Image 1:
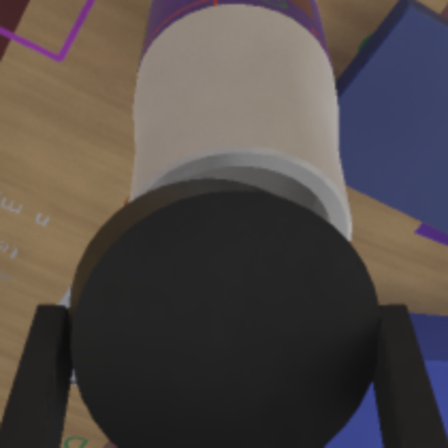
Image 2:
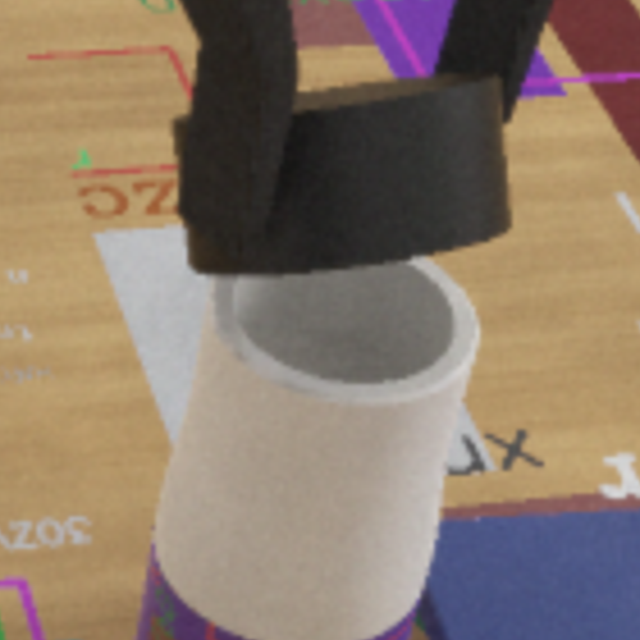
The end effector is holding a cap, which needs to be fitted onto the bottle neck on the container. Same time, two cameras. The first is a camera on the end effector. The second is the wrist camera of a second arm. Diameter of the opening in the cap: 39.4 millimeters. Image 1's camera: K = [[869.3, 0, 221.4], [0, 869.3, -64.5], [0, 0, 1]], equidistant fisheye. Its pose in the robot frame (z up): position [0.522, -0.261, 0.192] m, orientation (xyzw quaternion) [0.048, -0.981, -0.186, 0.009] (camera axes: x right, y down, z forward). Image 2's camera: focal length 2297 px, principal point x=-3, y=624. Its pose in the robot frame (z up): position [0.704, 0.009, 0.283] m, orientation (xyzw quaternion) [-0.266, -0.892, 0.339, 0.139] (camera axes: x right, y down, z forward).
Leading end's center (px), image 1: x=206, y=311
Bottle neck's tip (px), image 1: x=238, y=239
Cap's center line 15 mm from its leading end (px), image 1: x=224, y=335
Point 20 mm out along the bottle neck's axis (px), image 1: x=240, y=325
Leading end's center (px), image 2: x=348, y=247
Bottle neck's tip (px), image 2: x=343, y=309
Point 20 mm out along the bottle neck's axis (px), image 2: x=370, y=193
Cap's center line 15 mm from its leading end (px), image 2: x=336, y=134
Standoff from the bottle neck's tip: 15 mm
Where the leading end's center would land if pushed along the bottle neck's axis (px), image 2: x=329, y=332
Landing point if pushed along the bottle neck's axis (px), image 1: x=207, y=249

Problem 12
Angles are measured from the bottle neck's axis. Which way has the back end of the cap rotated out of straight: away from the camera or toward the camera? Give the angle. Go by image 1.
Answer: Toward the camera, 33°

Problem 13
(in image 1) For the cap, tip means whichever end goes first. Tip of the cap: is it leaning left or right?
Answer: Left.

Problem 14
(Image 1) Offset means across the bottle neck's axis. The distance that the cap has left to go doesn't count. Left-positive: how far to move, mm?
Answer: -5 mm

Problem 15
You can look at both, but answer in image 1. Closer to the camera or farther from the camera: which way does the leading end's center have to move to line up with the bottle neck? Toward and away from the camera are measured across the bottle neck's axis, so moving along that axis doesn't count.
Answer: Closer

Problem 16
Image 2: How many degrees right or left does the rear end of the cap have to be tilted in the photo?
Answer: 19° right.

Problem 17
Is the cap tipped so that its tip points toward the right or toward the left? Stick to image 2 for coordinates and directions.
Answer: Its tip points toward the right.
